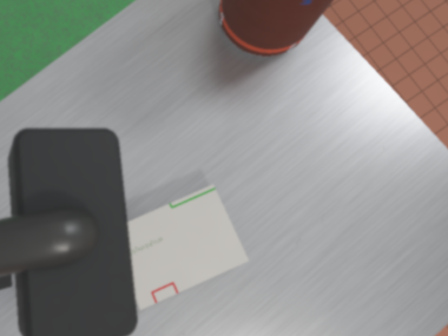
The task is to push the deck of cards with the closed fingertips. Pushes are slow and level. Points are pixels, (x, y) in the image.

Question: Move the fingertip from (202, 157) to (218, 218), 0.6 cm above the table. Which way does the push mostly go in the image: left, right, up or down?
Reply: down

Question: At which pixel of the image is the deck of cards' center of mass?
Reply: (176, 245)

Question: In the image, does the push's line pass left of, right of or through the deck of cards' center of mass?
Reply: Right of it

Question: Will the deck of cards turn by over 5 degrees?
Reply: Yes.
